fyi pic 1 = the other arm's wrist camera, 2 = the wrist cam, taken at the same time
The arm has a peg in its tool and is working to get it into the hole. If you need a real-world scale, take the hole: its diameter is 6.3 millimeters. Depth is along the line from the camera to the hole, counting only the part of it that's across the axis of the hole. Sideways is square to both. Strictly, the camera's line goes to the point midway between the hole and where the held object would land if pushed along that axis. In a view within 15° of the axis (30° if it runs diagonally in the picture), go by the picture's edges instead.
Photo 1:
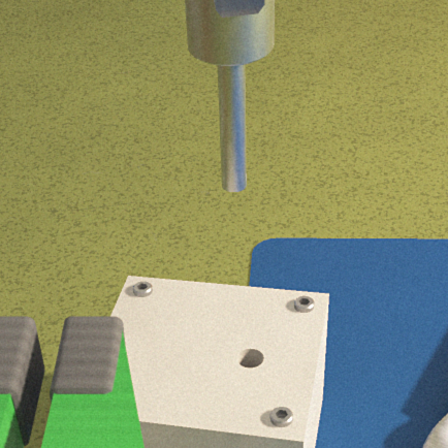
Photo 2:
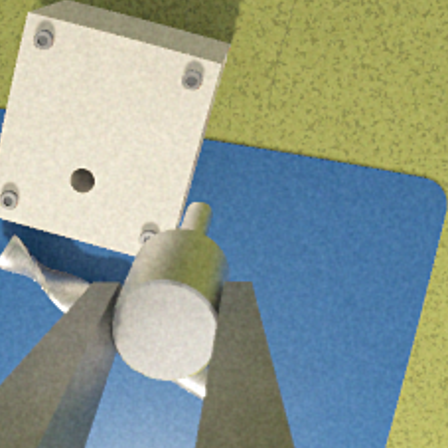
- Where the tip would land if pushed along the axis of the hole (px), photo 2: [209, 181]
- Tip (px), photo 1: [234, 185]
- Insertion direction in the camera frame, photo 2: [0.00, -0.39, 0.92]
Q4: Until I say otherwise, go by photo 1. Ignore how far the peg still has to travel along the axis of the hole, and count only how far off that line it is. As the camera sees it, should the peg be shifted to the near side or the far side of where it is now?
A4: the near side
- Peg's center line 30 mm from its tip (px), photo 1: [231, 58]
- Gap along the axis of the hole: 26.1 mm
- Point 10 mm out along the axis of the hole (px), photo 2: [73, 192]
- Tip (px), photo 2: [199, 214]
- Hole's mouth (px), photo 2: [82, 180]
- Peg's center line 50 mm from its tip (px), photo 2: [169, 315]
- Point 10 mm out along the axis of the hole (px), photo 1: [249, 326]
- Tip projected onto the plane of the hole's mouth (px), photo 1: [238, 273]
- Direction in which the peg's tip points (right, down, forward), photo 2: [0.01, -0.40, 0.91]
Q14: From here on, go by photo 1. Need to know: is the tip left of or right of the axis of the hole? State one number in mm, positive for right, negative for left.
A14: -2.1
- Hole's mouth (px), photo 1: [250, 358]
